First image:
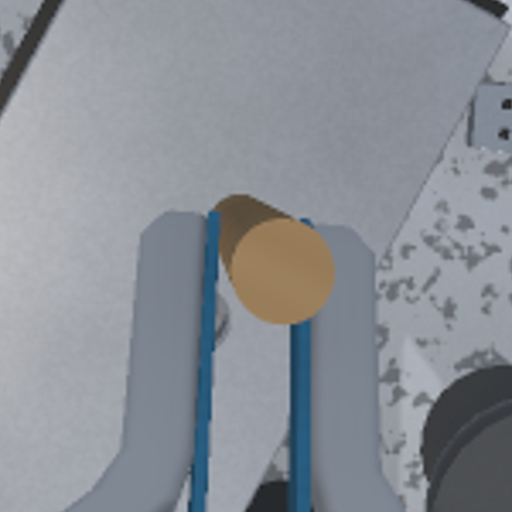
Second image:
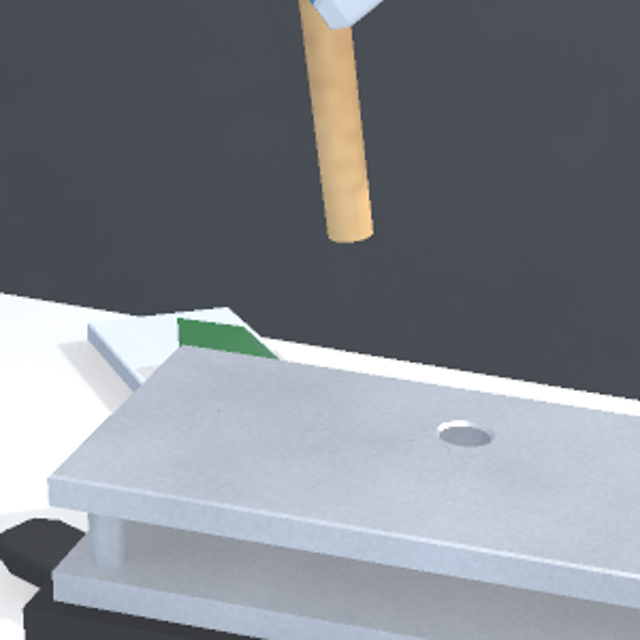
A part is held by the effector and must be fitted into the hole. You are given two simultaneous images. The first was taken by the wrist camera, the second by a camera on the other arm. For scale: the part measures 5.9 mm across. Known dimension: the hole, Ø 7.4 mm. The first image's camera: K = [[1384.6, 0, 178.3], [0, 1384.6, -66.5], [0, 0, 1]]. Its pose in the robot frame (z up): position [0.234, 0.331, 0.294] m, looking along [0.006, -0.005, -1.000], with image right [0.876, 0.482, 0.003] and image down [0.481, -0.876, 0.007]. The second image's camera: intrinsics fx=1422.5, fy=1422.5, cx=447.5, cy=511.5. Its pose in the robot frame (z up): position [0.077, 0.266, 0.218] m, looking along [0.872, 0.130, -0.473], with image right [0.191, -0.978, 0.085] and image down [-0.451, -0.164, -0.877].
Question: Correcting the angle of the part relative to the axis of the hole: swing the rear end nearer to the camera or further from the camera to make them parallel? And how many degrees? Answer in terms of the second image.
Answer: Further, 3°

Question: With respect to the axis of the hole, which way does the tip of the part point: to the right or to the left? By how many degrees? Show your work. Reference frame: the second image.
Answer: Tip at (350, 234)
20 mm back along its center line: (332, 79)
If it were straight, that would be at (359, 77)
The difference has a component of 25.7 px to the left
At about 8.11 px/mm, that's 25.7 / 8.11 = 3.2 mm
Its rear end leans asin(3.2 / 20) = 9° that way, so its tip points to the right
Answer: Right, 9°
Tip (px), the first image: (239, 224)
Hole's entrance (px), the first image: (195, 319)
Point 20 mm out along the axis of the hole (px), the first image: (198, 375)
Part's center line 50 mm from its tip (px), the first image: (275, 263)
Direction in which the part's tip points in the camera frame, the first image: [0.00, 0.16, 0.99]
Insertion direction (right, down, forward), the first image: [0.00, -0.01, 1.00]
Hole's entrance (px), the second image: (465, 433)
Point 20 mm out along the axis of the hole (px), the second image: (478, 299)
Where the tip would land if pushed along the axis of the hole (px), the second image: (340, 428)
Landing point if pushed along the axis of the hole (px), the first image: (228, 172)

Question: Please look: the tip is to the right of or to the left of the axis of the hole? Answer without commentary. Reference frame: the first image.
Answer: Right
